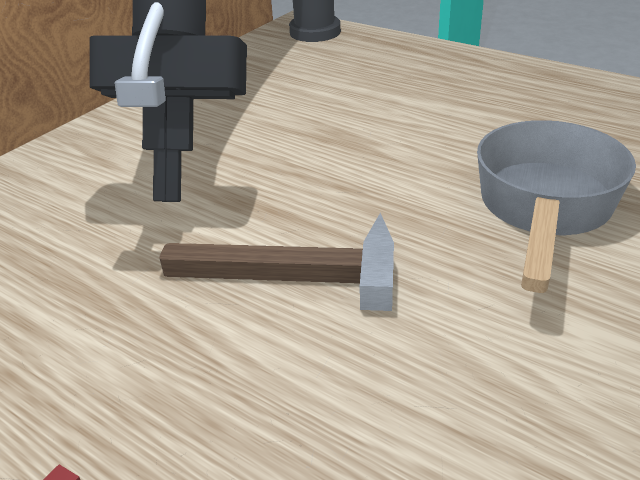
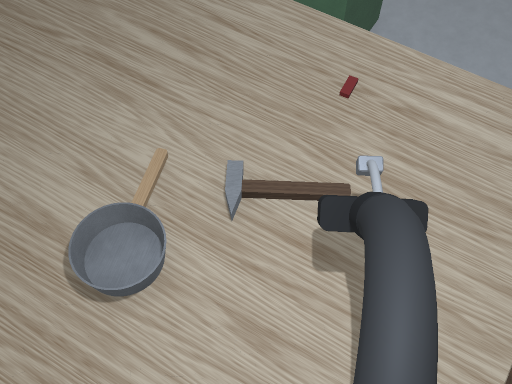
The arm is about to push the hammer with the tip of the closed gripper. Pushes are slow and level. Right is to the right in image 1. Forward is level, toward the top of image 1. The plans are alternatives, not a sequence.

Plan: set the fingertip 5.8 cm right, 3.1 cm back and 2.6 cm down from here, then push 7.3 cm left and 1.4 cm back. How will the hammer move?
It slides along with almost no turn.

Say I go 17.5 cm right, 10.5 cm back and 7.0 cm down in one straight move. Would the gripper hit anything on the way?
Yes.

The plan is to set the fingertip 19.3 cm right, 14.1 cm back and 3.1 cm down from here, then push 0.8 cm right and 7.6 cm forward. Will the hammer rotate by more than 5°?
No
